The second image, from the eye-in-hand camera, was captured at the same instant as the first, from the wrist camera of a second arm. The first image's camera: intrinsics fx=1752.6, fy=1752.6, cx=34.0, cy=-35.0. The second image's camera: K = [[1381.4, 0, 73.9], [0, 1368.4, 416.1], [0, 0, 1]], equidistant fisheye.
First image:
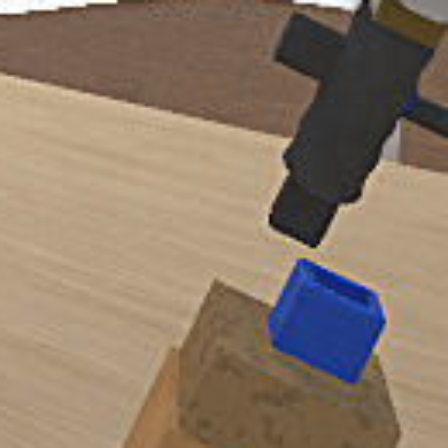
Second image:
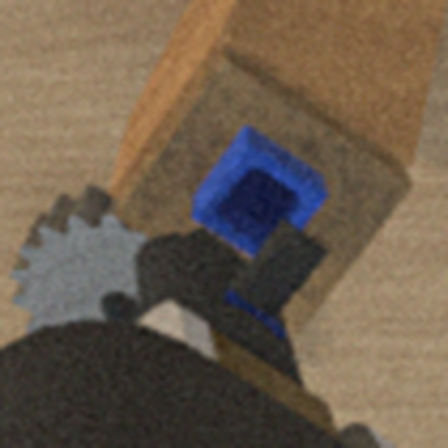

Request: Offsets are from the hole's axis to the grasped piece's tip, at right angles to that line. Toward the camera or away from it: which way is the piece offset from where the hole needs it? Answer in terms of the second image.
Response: Away
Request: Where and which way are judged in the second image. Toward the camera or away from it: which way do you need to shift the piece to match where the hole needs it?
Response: Toward
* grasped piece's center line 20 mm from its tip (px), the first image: [361, 97]
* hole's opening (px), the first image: [342, 287]
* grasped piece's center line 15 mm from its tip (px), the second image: [213, 315]
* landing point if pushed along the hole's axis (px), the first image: [281, 253]
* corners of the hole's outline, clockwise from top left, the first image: [312, 265], [367, 290], [373, 309], [316, 283]
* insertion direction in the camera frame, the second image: [0.10, -0.43, 0.90]
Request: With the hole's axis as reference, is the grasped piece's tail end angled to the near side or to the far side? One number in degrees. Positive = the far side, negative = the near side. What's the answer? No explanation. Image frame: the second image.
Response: 4
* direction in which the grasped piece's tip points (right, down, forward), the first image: [-0.39, 0.88, 0.26]
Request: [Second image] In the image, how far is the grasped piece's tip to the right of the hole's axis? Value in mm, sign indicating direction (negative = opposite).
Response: -7.1
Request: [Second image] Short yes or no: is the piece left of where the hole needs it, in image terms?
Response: Yes
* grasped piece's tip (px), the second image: [201, 261]
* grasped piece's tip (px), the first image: [293, 229]
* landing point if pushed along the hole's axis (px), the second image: [202, 251]
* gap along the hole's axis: 3.6 mm
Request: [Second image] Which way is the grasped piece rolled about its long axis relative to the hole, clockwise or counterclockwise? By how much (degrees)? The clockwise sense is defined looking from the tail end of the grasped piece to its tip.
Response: clockwise, 2 degrees
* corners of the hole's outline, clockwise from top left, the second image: [251, 163], [306, 199], [268, 251], [213, 215]
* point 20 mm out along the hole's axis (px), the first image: [410, 150]
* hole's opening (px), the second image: [260, 207]
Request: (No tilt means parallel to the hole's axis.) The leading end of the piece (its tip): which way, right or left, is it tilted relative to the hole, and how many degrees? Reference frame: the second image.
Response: Left, 5°
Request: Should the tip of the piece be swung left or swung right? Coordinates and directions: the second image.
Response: It should be swung right.
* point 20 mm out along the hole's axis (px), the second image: [265, 262]
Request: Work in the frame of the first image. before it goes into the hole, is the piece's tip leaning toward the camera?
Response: no
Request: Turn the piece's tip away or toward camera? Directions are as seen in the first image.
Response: toward
